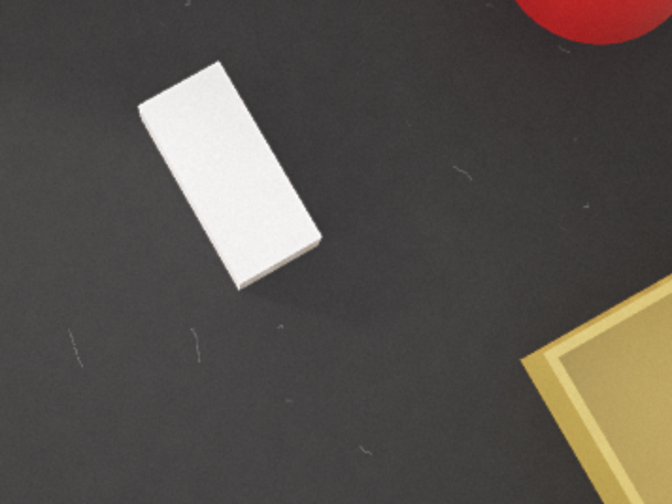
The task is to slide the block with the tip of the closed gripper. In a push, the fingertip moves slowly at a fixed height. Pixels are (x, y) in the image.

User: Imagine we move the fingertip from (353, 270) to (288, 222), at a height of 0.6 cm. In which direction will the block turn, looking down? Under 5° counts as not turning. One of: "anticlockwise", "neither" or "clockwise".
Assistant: neither
